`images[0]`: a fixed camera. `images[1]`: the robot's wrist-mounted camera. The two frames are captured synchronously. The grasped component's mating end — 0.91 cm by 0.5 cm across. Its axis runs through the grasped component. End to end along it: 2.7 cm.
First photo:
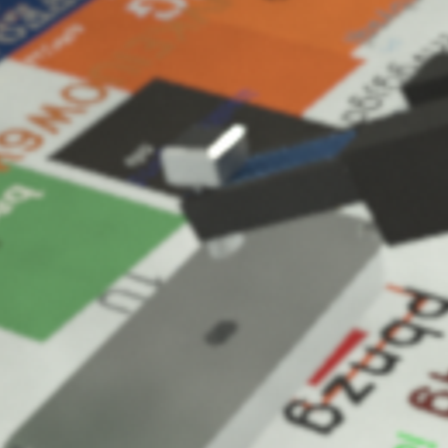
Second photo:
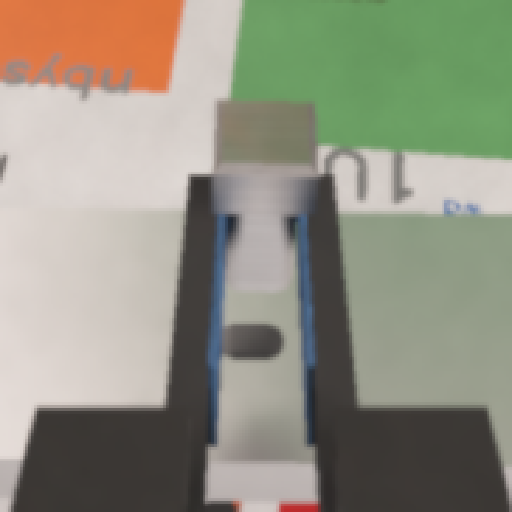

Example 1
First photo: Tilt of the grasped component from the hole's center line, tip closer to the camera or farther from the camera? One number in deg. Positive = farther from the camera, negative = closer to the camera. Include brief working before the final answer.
Tip at (227, 247)
20 mm back along its center line: (208, 165)
If it were straight, that would be at (217, 169)
The difference has a component of 5.5 px farther from the camera
At about 2.48 px/mm, that's 5.5 / 2.48 = 2.2 mm
Its back end leans asin(2.2 / 20) = 6° that way, so its tip points closer to the camera
Answer: -6
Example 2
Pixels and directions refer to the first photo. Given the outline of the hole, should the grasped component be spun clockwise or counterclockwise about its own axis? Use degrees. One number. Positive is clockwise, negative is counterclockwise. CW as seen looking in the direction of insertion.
+1
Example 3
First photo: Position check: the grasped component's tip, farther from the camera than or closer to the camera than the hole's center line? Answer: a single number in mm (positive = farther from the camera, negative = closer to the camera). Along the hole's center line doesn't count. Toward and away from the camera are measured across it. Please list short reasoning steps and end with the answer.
The first photo: tip at (227, 247), hole at (221, 332)
The second photo: tip at (257, 276), hole at (250, 341)
Let g be the gap along the axis, d the offset away from the first photo's camera, and s the offset to the right in the first photo
s ≈ 3.5 mm
In the first photo it looks 18.0 mm out along the axis: 0.81 g + 0.59 d = 18.0
In the second photo it looks 1.0 mm across the axis (right is positive): 0.84 d + 0.54 s = 1.0
Solving: g = 23.0 mm, d = -1.1 mm
Answer: -1.1
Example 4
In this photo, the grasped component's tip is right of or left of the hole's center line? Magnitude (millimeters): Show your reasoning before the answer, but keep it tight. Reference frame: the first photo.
Tip at (227, 247), hole at (221, 332)
Gap along the axis ≈ 23.0 mm
Pushed straight in, it lands at (237, 333)
Its miss has a component of 15.8 px right
Scale that way ≈ 4.55 px/mm
Offset = 15.8 / 4.55 = 3.5 mm
Answer: 3.5 mm right
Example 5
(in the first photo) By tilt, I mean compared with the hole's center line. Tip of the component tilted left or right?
Right
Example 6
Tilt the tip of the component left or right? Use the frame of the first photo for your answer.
Left
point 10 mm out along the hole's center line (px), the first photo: (216, 295)
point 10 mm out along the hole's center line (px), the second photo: (250, 304)
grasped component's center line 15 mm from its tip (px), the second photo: (262, 197)
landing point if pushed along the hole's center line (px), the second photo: (258, 363)
